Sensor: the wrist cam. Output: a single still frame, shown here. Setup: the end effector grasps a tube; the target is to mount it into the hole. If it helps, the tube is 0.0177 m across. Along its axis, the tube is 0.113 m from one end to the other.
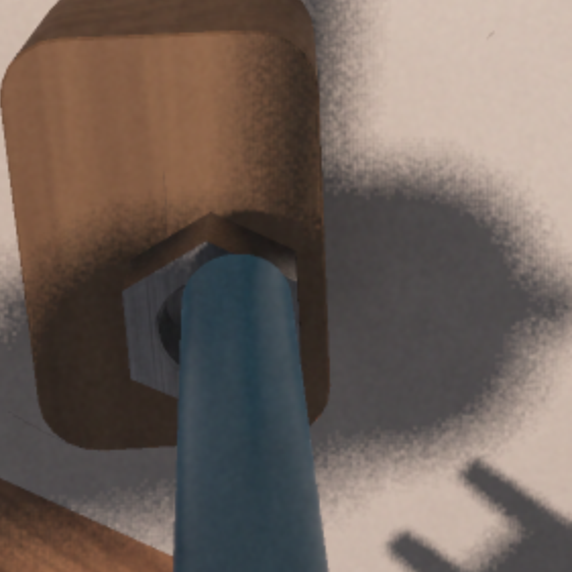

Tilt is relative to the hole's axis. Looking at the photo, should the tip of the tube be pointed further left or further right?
It should be pointed further right.
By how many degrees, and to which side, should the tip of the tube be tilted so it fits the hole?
4° to the right
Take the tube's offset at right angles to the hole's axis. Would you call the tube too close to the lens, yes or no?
Yes
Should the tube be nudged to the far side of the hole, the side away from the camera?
Yes
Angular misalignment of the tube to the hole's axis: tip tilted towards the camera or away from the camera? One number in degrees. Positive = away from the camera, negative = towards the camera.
-1
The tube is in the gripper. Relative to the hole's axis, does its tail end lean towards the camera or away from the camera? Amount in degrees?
away, 1°
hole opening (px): (213, 330)
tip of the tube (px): (237, 302)
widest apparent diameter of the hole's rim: 109 px
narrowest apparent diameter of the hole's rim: 95 px
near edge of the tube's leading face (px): (242, 254)
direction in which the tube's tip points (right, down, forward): [-0.14, -0.34, 0.93]
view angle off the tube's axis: 30°
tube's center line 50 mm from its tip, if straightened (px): (221, 502)
